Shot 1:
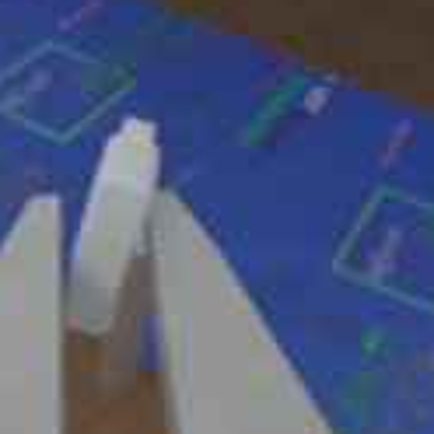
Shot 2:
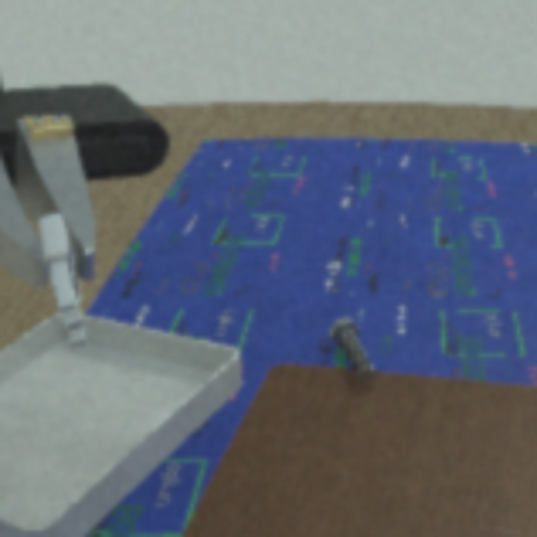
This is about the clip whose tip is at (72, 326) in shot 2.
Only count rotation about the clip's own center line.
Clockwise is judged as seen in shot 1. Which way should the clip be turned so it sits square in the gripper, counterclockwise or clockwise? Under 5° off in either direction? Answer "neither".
counterclockwise
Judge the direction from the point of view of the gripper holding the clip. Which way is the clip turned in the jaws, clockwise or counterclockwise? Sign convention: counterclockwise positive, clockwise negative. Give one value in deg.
-18
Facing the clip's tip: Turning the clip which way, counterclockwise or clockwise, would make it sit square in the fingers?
clockwise
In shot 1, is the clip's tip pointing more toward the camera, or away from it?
away
